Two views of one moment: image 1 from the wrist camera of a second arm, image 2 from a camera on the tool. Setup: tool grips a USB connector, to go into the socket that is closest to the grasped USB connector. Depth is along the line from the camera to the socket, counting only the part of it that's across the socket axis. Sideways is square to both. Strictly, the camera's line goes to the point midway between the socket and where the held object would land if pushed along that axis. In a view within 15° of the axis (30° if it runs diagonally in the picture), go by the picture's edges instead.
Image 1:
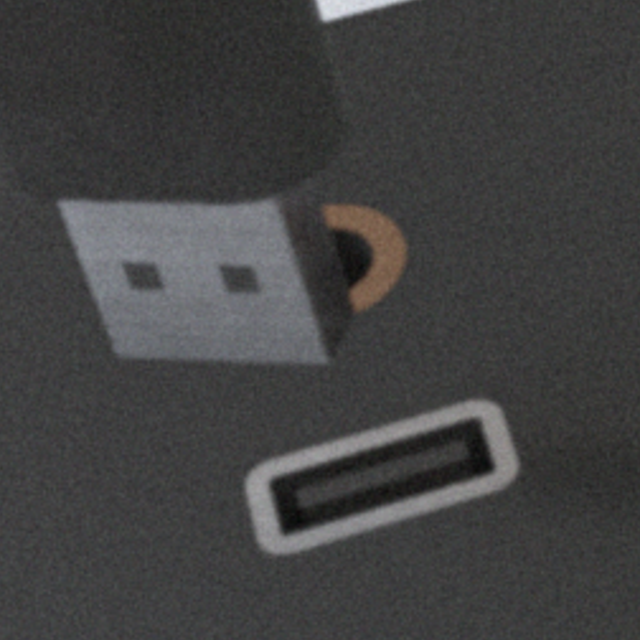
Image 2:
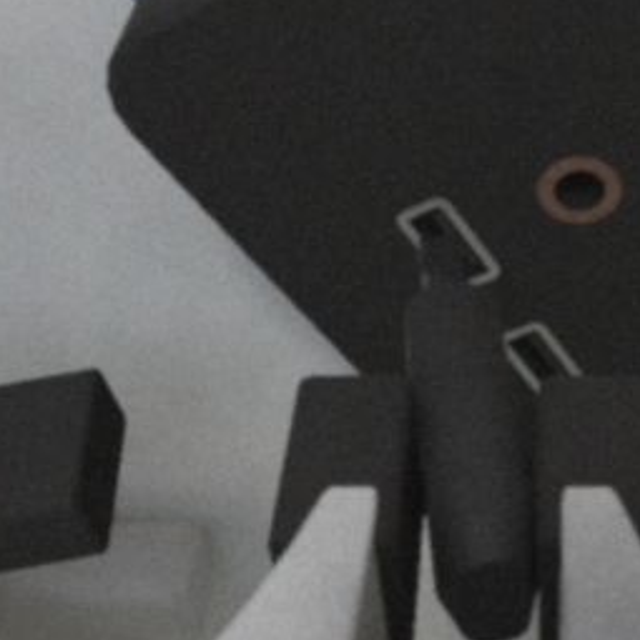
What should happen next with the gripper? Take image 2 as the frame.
Swing the USB connector's tail end 9° to the left and 5° further from the camera, pivoting on its leading end. Turn it 29° anticlockwise, as seen from its tail end. Shift the USB connector 0.8 mm to the right and 5.1 mm further from the camera. Then guide it straight in.
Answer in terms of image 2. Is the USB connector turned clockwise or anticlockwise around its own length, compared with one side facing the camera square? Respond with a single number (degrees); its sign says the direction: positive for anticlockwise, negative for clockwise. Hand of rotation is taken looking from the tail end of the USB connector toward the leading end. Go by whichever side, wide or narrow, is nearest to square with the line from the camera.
-4
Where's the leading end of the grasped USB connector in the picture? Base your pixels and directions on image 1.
[238, 337]
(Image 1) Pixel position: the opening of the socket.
[382, 476]
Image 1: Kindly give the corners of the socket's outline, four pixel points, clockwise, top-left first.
[266, 478], [480, 414], [498, 473], [281, 539]
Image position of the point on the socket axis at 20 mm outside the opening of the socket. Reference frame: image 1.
[289, 225]
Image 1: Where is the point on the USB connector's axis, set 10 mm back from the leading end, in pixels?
[184, 184]
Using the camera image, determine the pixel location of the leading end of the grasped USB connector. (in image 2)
[440, 276]
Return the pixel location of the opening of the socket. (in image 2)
[449, 245]
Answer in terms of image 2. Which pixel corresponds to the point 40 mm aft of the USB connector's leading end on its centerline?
[487, 557]
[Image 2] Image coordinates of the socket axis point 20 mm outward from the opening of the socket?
[440, 364]
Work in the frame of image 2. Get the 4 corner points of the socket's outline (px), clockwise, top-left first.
[406, 219], [439, 205], [491, 271], [459, 284]
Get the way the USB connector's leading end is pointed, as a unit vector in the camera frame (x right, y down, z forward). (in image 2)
[-0.16, -0.62, 0.77]
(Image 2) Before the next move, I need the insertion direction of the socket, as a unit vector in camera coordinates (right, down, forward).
[0.00, -0.67, 0.74]
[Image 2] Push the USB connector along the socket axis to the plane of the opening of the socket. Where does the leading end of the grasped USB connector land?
[445, 213]
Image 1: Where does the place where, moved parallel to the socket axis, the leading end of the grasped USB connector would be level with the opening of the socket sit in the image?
[293, 471]
